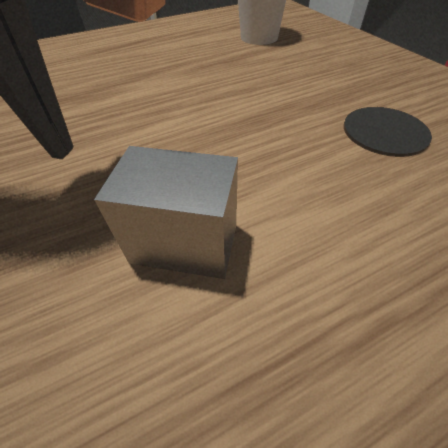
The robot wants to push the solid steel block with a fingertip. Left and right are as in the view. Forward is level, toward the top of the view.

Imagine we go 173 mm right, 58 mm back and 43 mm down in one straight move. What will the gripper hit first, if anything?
The solid steel block
